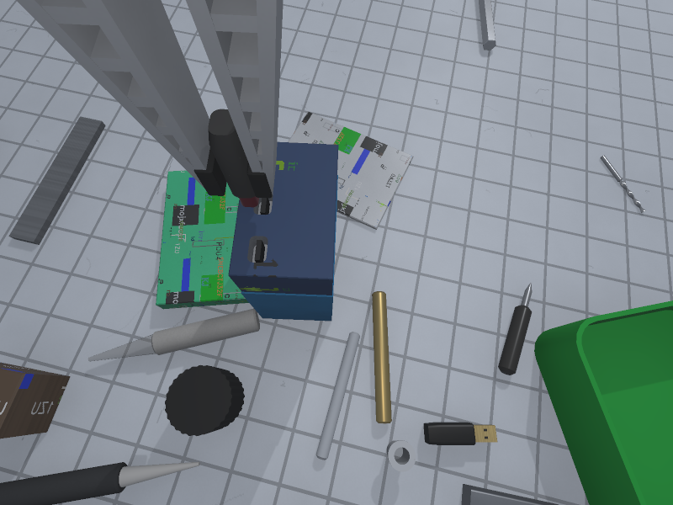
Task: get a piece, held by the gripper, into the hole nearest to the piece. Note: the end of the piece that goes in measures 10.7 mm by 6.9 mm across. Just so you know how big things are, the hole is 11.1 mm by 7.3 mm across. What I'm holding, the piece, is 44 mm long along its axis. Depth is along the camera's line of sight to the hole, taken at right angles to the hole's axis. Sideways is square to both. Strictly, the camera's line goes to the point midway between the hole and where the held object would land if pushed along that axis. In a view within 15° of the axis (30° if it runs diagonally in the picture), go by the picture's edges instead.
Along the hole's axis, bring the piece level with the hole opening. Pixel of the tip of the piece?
x=251, y=197

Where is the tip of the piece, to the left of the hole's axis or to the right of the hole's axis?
left

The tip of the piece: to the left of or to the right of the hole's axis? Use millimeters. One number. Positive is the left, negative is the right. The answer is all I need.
3.8

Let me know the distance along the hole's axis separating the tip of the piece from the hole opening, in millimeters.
1.6 mm

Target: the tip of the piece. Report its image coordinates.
x=251, y=195

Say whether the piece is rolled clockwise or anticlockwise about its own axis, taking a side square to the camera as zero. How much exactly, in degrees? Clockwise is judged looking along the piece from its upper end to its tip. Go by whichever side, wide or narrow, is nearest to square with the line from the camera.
clockwise, 24.8 degrees

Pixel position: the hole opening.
x=263, y=202

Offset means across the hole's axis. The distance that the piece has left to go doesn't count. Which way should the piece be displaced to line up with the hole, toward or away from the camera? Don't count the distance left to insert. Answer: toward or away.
toward

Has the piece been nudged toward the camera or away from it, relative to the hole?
Away from it

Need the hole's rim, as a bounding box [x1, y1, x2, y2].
[253, 190, 273, 214]

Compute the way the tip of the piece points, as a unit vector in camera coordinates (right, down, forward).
[-0.02, 0.35, 0.94]

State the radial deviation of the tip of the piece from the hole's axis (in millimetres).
5.4 mm
